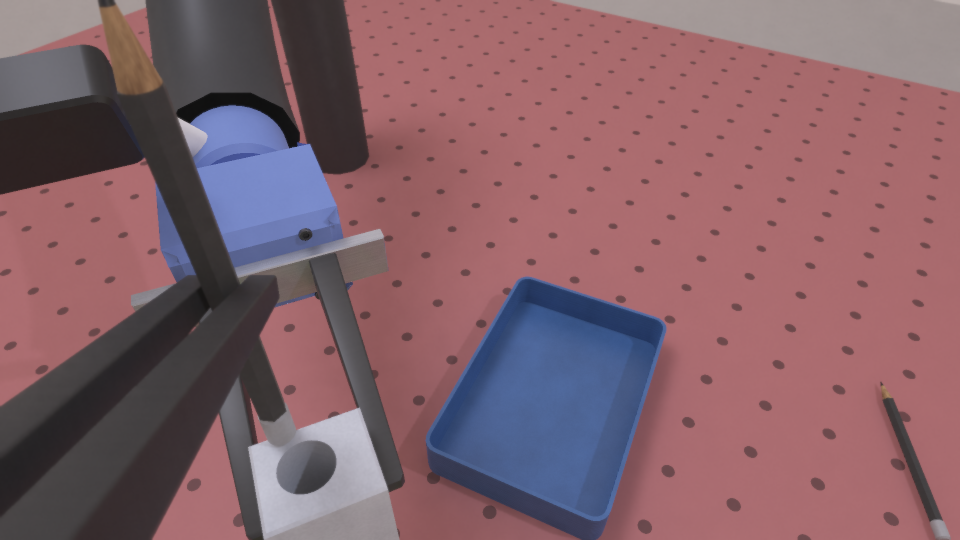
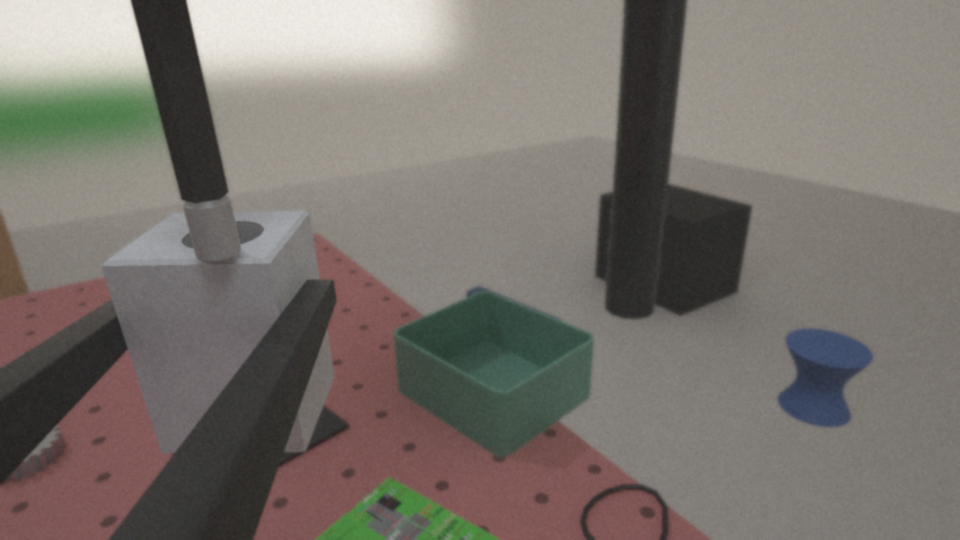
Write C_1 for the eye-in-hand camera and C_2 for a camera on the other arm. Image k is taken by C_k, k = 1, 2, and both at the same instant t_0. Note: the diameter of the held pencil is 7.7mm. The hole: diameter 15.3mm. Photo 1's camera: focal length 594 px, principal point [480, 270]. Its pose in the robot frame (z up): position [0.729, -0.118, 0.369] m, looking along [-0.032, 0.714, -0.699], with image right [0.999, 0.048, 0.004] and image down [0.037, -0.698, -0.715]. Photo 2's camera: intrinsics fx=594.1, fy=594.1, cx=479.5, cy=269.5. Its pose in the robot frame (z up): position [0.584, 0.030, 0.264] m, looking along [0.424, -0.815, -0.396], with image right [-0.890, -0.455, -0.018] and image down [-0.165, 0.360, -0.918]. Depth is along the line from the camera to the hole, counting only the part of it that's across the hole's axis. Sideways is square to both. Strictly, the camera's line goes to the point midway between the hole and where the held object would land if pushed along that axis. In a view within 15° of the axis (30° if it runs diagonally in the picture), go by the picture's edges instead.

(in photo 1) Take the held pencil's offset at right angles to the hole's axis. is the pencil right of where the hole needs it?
no

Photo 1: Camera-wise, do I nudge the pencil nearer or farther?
nearer

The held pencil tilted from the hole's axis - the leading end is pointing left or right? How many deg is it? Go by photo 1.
0°
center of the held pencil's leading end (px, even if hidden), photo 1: [282, 435]
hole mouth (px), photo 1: [306, 466]
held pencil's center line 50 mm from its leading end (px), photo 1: [229, 305]
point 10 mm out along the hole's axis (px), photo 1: [298, 445]
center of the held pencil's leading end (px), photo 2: [220, 257]
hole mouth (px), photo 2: [223, 234]
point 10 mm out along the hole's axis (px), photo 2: [213, 185]
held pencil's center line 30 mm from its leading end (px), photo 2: [179, 85]
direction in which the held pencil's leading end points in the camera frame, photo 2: [0.03, 0.90, 0.43]
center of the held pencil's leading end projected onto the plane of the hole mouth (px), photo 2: [220, 258]
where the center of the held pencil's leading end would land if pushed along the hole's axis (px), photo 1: [282, 435]
